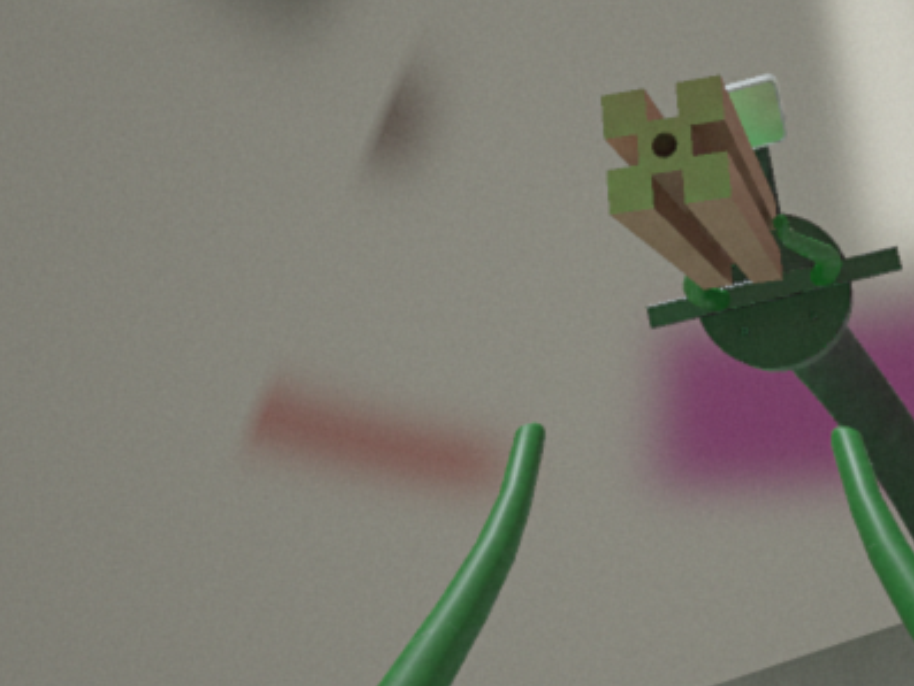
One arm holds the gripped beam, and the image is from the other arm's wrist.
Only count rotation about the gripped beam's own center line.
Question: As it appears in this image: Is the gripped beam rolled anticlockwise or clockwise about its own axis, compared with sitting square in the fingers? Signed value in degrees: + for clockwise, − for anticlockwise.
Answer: 7
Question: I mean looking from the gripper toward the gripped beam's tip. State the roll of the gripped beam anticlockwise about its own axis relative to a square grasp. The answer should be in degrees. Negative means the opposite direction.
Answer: 7
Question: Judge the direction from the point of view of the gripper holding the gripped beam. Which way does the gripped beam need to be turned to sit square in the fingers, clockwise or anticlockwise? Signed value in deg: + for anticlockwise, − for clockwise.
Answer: -7
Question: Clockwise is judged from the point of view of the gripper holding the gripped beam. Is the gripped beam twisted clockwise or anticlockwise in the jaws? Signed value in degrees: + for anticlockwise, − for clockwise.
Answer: 7
